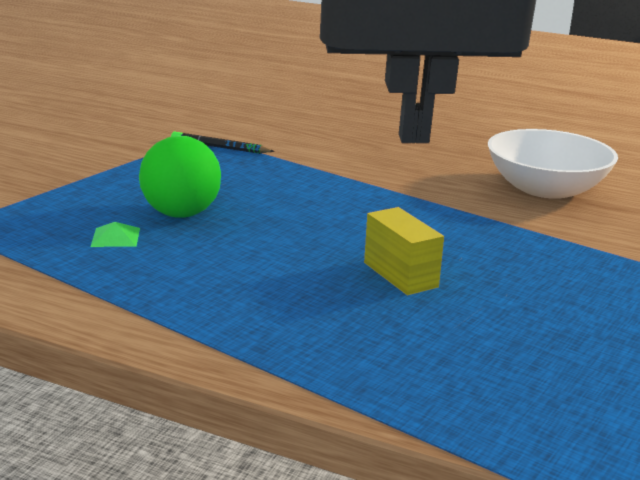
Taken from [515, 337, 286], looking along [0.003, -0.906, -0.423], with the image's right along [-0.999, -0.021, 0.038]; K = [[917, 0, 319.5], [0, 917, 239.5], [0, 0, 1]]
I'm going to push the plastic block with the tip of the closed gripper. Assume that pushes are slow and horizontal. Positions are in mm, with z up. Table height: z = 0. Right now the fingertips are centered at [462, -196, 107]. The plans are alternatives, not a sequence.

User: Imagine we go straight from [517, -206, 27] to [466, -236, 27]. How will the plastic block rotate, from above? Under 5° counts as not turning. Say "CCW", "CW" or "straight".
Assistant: CW

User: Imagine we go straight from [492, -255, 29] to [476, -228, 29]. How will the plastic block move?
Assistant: It slides, and turns counterclockwise by about 15° (seen from above).

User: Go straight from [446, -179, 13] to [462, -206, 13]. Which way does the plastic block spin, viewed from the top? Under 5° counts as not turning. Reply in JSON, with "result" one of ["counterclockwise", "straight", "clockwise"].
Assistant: {"result": "clockwise"}

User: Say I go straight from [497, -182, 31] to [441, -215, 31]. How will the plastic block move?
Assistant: It slides, and turns counterclockwise by about 50° (seen from above).

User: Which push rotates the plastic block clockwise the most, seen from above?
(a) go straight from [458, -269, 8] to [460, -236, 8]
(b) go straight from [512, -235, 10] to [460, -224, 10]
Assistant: (b)

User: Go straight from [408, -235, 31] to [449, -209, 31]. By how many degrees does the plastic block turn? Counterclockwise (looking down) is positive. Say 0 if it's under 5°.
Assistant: -32
